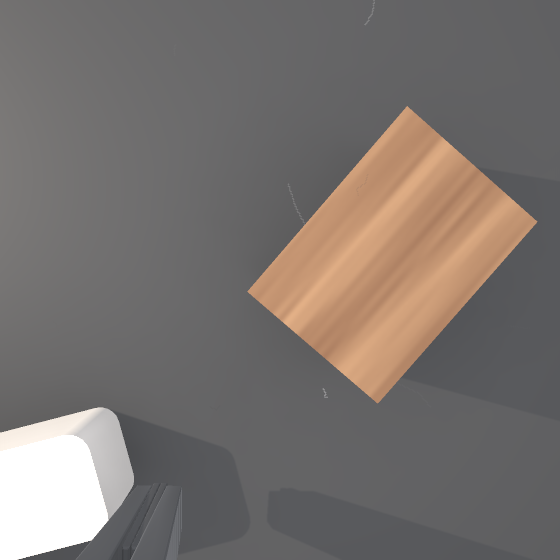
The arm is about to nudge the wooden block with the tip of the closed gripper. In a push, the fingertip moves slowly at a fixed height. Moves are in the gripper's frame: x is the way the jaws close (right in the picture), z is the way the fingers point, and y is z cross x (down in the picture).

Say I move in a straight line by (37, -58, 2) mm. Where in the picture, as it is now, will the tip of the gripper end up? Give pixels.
(321, 255)

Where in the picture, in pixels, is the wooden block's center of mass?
(373, 257)

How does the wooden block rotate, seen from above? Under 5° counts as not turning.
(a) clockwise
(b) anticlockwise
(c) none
a

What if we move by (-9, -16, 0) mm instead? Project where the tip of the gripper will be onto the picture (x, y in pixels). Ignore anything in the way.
(123, 437)

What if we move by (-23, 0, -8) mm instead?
(47, 522)
